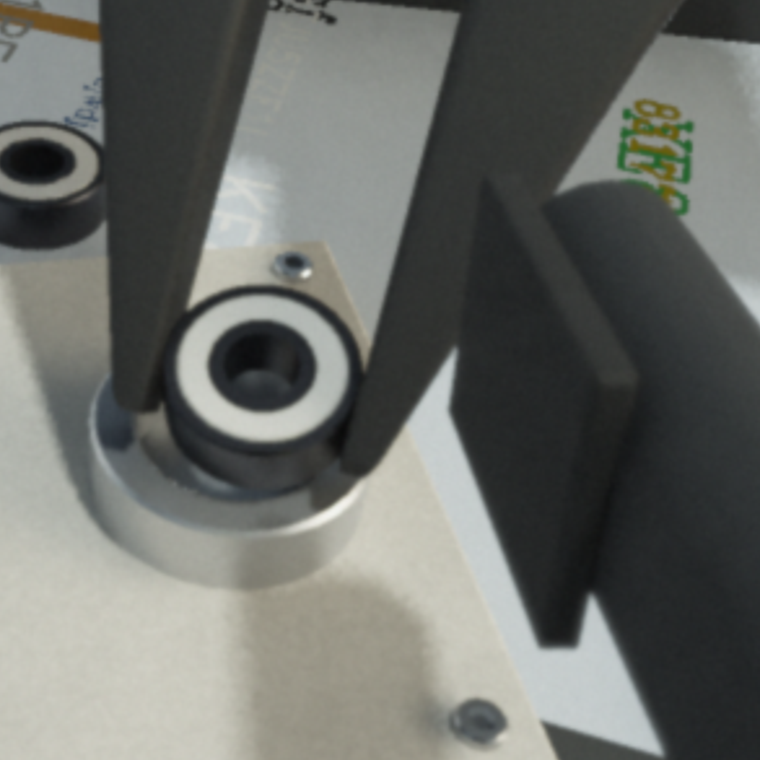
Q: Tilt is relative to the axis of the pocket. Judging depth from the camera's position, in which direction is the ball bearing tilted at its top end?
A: Toward the camera's position

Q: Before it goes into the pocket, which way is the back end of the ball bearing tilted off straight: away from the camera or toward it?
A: The back end is tilted 16.4° toward the camera.

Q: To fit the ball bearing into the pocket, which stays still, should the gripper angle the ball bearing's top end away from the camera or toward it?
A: Angle the top end 16.4 degrees away from the camera.

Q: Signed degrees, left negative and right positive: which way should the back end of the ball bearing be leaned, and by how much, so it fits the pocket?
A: +3.1°

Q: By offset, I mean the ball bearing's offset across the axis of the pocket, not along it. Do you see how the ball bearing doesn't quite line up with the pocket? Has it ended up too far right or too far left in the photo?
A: It's ended up too far right.
